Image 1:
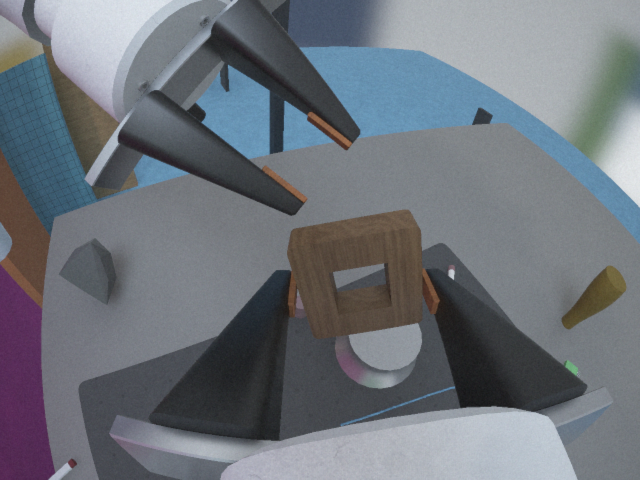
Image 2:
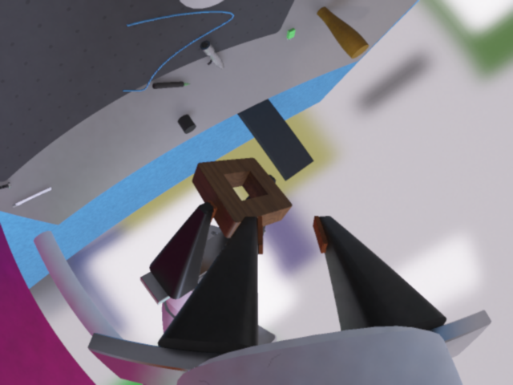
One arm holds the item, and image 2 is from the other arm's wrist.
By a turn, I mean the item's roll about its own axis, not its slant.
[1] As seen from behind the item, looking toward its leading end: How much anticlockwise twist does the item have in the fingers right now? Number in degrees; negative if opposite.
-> 12
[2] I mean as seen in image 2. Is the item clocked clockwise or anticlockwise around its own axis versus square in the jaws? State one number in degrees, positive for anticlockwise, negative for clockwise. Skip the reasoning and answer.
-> -12
